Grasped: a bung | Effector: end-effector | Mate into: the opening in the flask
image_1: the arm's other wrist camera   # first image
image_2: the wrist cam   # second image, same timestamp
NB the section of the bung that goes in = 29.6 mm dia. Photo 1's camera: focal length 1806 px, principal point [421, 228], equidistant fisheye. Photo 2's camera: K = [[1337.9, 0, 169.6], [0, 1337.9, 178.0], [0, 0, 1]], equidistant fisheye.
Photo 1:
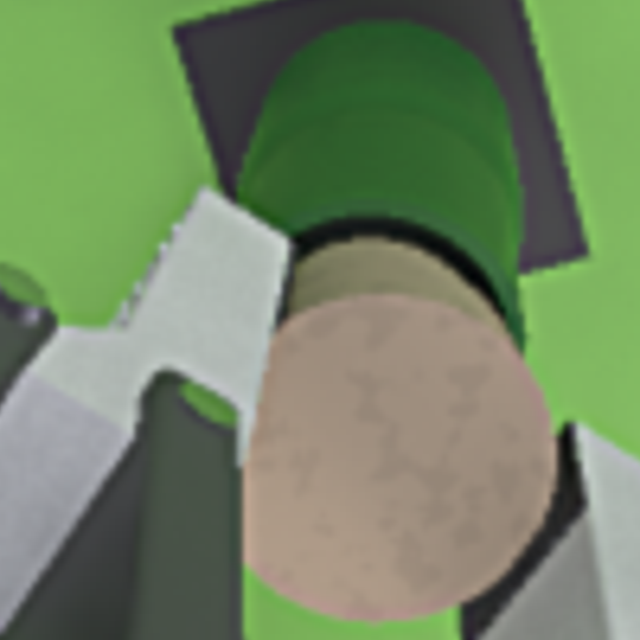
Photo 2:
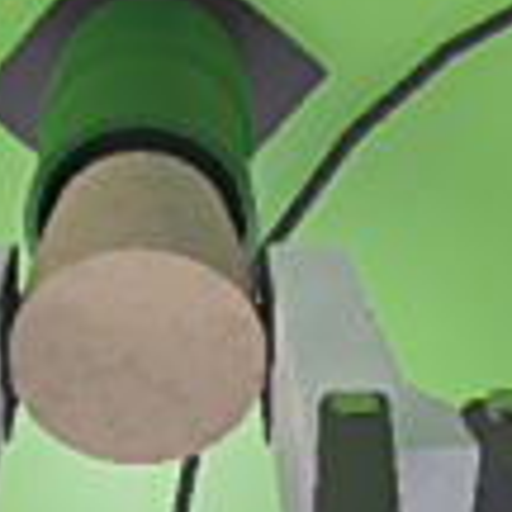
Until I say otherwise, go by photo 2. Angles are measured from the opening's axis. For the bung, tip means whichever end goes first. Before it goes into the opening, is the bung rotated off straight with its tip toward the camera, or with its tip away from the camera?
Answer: It's rotated with its tip toward the camera.

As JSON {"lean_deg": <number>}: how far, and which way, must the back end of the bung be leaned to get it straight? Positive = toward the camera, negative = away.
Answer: {"lean_deg": 7}

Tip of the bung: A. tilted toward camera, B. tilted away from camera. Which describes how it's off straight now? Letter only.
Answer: A
